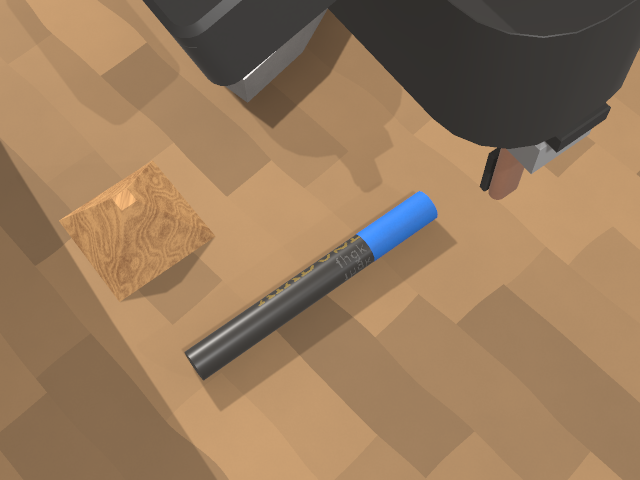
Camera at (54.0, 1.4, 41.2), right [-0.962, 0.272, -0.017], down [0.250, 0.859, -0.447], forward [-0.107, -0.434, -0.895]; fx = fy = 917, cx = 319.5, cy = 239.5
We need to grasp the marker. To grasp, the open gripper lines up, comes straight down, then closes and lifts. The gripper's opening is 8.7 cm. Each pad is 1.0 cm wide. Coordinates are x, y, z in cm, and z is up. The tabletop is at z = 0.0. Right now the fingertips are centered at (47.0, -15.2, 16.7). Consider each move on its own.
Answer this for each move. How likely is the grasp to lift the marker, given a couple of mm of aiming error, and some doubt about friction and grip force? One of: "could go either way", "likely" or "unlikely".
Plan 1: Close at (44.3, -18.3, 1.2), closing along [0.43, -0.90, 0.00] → could go either way
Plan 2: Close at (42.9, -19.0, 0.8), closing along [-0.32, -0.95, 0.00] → unlikely
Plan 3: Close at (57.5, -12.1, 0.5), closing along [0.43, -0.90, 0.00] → unlikely
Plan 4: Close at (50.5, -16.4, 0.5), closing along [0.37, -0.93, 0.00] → likely
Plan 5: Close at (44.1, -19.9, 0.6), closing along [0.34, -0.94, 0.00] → likely
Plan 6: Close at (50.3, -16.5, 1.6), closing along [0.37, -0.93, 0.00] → unlikely
